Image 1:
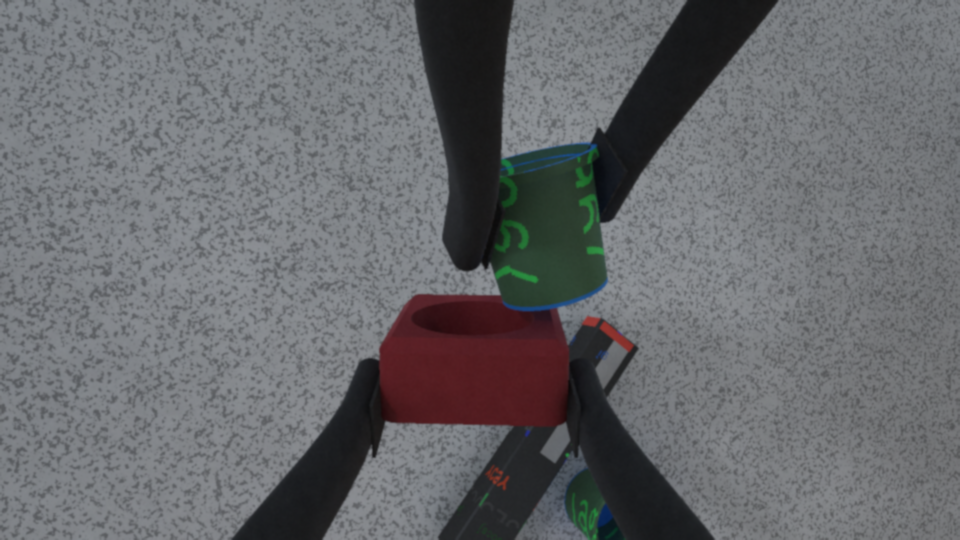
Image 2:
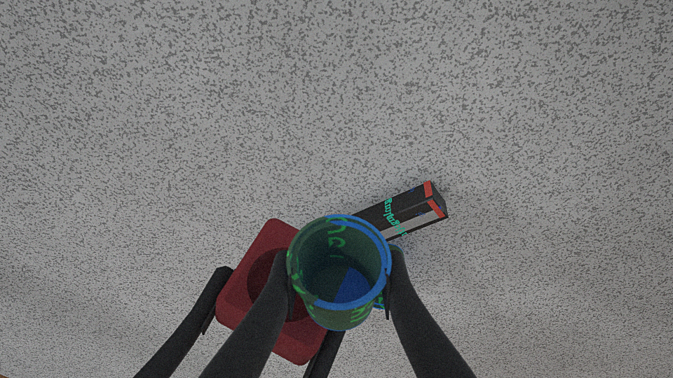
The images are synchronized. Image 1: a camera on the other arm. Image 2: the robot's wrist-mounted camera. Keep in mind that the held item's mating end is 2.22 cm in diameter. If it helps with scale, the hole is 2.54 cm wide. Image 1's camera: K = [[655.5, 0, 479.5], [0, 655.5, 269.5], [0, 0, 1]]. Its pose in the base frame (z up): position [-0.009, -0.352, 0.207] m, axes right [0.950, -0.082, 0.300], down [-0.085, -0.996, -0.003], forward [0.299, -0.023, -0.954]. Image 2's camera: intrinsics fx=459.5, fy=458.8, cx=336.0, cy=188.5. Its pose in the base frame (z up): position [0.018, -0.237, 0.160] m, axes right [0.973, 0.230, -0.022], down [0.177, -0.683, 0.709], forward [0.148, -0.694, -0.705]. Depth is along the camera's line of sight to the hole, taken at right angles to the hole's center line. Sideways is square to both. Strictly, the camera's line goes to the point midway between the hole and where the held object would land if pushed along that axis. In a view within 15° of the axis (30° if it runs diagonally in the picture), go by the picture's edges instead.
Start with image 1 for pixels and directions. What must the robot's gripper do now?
Swing the held item's back end 14 degrees right and 5 degrees to the far side, pivoting on its leading end. Move the held item 16.8 mm left and 2.6 mm to the near side. Then slide it straight in.
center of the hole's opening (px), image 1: (472, 316)
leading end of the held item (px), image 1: (554, 289)
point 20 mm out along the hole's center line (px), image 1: (472, 220)
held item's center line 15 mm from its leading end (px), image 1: (538, 220)
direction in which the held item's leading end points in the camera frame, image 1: [0.24, 0.93, 0.27]
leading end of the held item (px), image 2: (339, 296)
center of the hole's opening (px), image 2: (286, 283)
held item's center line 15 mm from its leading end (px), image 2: (339, 277)
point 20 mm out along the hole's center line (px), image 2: (297, 258)
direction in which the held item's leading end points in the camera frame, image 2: [0.01, 0.56, 0.83]
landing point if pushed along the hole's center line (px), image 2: (335, 301)
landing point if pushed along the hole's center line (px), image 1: (553, 314)
